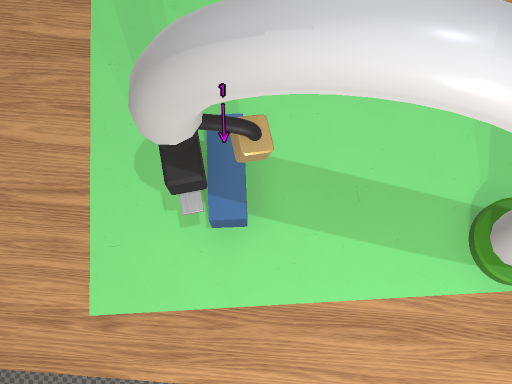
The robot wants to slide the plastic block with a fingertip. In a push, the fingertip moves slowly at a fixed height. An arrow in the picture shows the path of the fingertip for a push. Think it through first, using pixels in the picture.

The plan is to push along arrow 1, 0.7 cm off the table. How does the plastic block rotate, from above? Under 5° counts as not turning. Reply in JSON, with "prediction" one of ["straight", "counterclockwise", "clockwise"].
Center of mass: (227, 171)
Path: (223, 104) to (224, 140)
Looking along the push, its line passes 0.3 cm right of the center of mass.
That leaves almost no lever to turn it.
Answer: {"prediction": "straight"}
